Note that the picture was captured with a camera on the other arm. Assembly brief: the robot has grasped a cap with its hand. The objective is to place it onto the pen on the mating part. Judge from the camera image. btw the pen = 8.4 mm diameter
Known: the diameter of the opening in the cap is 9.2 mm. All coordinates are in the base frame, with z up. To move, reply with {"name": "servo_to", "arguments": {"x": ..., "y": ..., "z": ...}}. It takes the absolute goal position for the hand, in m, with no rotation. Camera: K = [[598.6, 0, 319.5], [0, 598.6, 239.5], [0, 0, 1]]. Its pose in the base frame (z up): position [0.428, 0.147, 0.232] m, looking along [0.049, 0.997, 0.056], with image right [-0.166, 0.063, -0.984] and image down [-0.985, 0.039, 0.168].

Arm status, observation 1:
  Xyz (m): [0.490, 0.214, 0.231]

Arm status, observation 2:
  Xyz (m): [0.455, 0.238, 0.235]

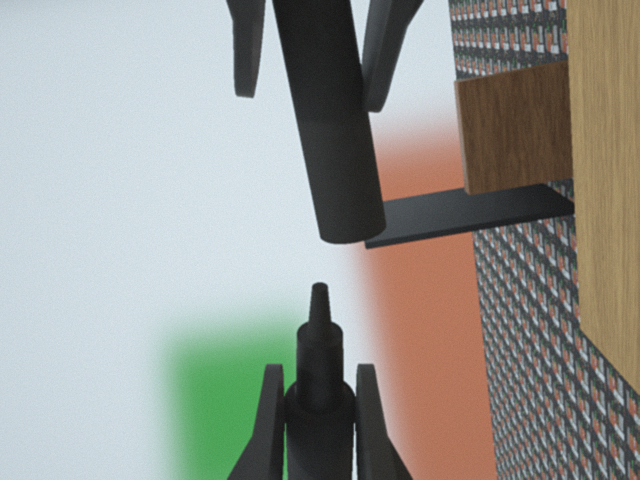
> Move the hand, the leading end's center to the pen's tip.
{"name": "servo_to", "arguments": {"x": 0.447, "y": 0.230, "z": 0.241}}
